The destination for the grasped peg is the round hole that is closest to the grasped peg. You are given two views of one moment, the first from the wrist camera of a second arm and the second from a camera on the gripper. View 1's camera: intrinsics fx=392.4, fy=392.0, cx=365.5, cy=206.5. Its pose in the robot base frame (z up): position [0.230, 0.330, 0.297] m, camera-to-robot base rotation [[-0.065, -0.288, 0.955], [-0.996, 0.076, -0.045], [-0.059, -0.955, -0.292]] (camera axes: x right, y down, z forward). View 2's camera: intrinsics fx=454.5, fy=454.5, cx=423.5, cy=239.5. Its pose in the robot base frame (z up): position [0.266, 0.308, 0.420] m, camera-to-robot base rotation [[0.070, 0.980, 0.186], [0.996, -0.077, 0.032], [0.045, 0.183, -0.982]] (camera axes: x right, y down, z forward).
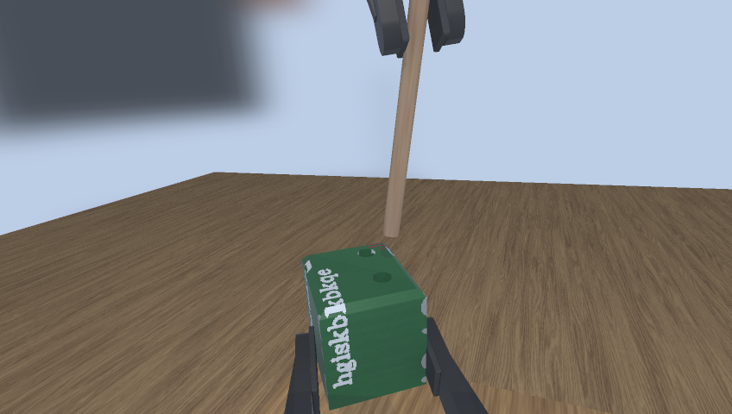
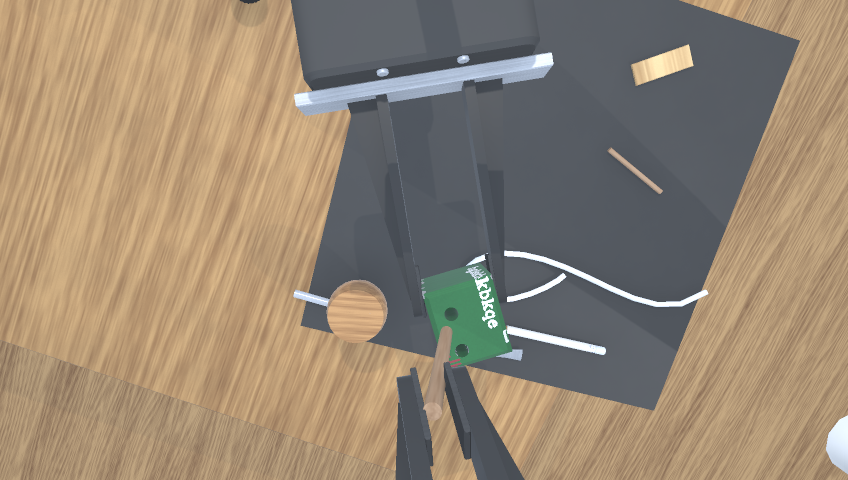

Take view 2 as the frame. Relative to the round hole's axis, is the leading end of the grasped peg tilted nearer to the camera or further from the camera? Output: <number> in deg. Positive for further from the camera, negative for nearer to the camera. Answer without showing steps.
4
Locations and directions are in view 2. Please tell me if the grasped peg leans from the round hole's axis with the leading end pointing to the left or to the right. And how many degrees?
right, 7°
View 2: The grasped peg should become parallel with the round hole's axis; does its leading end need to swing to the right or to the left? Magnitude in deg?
left, 7°
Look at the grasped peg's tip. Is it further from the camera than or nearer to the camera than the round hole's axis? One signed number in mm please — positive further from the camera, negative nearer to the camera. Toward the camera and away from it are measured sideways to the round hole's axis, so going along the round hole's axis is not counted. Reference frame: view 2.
2.5
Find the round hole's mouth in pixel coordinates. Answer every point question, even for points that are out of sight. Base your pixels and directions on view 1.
(382, 277)
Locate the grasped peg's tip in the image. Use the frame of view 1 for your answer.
(390, 233)
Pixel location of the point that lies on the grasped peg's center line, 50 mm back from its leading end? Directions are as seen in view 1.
(414, 43)
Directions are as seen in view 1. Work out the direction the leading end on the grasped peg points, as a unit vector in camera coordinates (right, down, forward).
[-0.09, 0.92, 0.38]
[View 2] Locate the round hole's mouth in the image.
(451, 314)
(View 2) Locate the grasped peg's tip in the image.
(446, 331)
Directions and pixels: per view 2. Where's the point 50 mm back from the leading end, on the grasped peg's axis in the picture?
(437, 385)
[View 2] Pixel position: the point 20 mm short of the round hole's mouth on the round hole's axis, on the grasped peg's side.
(456, 329)
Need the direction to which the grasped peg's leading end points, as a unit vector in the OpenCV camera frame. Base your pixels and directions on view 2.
[0.10, -0.09, 0.99]
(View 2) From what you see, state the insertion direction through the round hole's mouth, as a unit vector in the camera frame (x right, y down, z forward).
[-0.04, -0.12, 0.99]
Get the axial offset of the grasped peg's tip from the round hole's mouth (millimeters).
12.0 mm
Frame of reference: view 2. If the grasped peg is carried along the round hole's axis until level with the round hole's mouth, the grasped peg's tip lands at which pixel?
(444, 322)
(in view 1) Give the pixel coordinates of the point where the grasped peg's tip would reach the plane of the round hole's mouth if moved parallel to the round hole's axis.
(391, 270)
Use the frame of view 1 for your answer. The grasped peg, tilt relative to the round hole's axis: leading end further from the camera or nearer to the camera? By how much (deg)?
further, 1°
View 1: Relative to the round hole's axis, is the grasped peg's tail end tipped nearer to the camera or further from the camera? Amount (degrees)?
nearer, 1°
